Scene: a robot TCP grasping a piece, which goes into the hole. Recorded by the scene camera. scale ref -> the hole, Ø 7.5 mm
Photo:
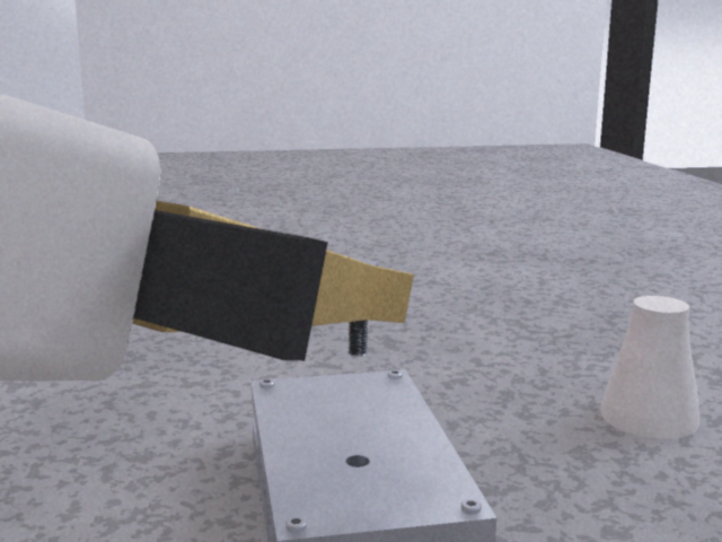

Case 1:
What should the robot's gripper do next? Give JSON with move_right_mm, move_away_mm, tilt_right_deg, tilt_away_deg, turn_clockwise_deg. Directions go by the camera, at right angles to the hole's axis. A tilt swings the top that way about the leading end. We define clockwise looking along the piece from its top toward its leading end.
{"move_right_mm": 0.2, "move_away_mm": -6.5, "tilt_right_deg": -1, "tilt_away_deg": -2, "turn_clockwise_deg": 0}
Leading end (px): (357, 353)
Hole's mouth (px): (357, 461)
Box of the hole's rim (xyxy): [345, 455, 369, 467]
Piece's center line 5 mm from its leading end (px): (357, 338)
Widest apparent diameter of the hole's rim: 24 px
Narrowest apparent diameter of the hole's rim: 12 px
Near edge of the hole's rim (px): (357, 467)
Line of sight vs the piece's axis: 71 degrees
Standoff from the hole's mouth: 32 mm
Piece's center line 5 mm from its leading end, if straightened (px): (357, 338)
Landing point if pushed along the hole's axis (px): (357, 450)
